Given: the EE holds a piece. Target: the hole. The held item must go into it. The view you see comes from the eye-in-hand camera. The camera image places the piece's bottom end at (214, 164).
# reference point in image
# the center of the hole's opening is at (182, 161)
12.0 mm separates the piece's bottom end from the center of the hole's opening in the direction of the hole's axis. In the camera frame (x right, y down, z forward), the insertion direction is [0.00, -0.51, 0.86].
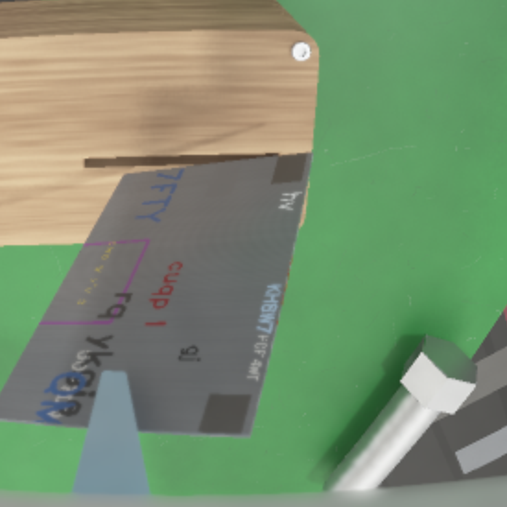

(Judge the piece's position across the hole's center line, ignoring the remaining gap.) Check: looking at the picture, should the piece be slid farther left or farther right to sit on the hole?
Farther left
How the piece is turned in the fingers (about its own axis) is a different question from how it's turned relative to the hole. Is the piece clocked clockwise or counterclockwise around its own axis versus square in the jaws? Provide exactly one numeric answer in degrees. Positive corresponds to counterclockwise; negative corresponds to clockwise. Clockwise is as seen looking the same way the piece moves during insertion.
19
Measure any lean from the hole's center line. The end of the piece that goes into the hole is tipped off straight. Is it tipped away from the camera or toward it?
toward
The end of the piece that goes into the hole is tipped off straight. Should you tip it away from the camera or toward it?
away
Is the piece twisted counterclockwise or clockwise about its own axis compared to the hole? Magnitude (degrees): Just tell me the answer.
17 degrees counterclockwise
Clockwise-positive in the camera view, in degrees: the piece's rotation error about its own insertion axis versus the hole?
-17°
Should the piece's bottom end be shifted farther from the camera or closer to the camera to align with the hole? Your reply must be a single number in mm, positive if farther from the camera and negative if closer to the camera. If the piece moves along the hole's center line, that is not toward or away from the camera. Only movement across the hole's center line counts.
3
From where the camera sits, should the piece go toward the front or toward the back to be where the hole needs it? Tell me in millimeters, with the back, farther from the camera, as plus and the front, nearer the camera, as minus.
+3 mm
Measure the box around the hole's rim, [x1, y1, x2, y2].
[83, 154, 279, 168]
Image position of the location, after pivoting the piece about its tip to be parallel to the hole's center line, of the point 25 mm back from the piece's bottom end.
(225, 210)
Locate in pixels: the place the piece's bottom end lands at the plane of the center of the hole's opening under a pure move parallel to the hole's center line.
(209, 145)
